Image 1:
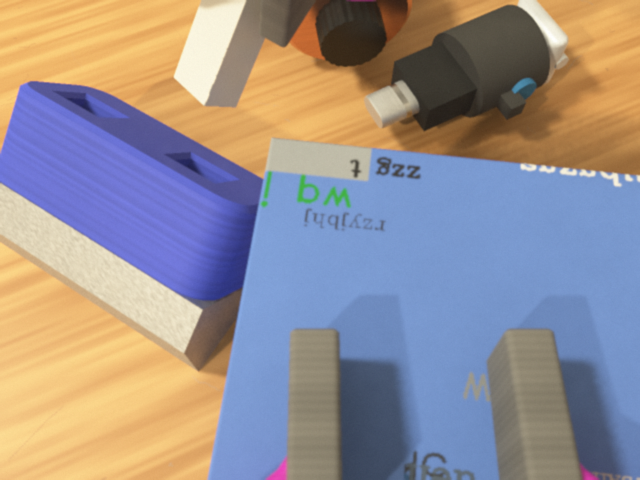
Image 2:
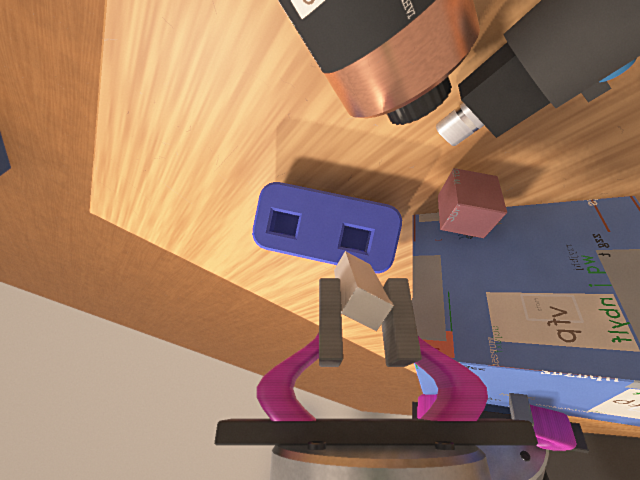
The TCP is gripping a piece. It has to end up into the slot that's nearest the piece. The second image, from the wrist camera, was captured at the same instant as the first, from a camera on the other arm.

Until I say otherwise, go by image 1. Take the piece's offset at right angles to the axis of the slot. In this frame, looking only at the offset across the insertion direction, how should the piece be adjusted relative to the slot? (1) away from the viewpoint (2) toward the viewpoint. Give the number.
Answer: 1
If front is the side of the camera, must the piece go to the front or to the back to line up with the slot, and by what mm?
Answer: To the back, 12 mm.
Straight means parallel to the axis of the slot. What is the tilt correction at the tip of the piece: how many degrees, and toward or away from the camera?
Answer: 12° toward the camera
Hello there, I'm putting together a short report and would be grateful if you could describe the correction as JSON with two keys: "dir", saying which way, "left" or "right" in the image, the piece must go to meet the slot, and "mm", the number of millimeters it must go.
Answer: {"dir": "right", "mm": 7}
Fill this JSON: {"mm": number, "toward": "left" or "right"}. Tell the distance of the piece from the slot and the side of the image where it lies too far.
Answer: {"mm": 7, "toward": "left"}
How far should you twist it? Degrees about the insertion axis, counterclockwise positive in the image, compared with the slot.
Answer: +17
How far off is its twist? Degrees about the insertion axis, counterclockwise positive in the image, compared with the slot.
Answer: -17
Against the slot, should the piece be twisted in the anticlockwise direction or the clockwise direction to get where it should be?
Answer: anticlockwise
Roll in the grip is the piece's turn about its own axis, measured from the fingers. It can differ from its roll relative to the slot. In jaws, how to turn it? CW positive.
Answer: -29°
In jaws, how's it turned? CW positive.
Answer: +29°
